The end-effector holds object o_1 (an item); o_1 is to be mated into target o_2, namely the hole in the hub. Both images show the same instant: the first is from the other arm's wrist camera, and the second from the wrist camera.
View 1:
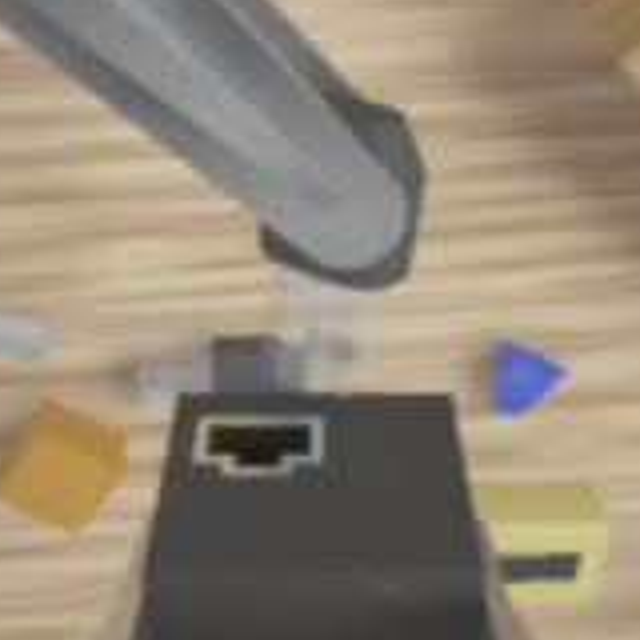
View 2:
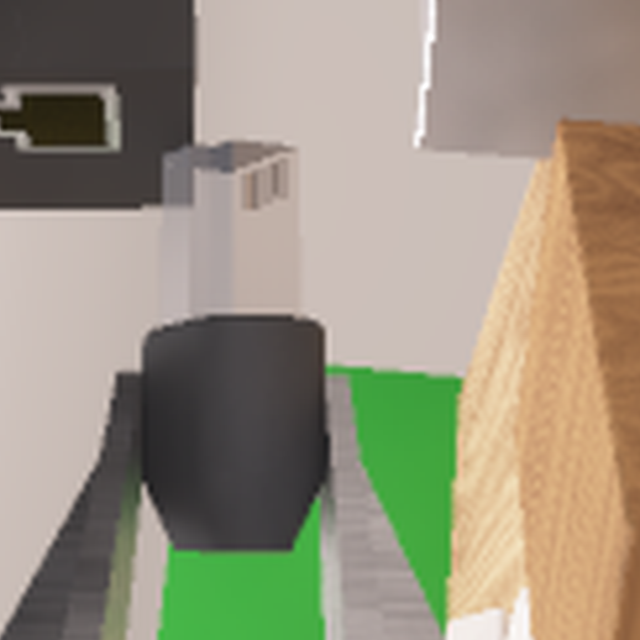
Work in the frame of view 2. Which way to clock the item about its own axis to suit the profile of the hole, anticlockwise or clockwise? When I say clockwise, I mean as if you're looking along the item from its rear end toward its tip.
anticlockwise

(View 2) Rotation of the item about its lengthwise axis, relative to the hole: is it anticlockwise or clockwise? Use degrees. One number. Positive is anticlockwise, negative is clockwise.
-29

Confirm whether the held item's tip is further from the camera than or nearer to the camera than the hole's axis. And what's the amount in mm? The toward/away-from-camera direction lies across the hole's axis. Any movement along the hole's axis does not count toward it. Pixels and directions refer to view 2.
further, 6 mm

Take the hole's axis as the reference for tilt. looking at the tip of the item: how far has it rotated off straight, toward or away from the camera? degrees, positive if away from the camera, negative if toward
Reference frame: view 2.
-7°

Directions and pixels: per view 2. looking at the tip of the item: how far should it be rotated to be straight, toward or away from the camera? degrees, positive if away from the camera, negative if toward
+7°
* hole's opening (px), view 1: [259, 440]
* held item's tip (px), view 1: [316, 372]
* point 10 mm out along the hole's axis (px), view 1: [256, 362]
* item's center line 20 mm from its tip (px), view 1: [338, 221]
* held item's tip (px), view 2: [231, 156]
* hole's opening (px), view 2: [64, 119]
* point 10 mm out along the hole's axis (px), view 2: [62, 233]
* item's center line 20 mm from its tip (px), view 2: [231, 386]
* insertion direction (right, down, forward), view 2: [-0.01, -0.94, 0.35]
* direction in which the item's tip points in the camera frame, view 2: [0.00, -0.97, 0.23]
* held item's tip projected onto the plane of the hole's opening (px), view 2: [230, 146]
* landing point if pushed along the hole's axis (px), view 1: [316, 378]
